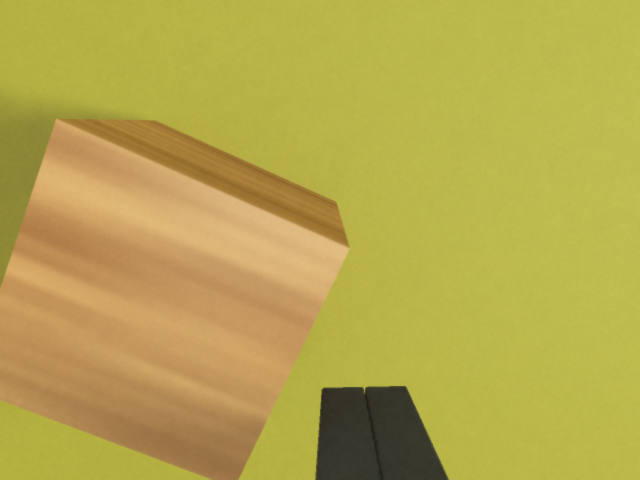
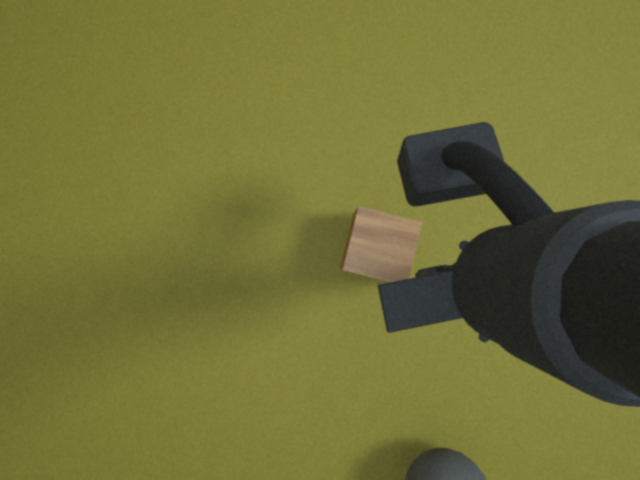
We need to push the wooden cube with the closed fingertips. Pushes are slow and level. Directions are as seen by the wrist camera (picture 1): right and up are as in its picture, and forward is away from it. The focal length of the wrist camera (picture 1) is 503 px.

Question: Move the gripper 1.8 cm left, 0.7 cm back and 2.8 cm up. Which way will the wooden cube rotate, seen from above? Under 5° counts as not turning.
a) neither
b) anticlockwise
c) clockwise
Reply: b
